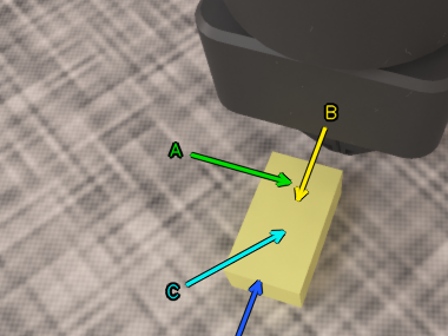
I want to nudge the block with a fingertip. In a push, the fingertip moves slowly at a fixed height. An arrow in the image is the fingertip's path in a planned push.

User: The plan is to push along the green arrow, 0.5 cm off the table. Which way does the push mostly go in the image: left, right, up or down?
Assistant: right

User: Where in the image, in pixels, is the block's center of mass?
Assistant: [286, 228]

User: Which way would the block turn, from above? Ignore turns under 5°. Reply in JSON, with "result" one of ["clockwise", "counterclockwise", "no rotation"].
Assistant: {"result": "clockwise"}
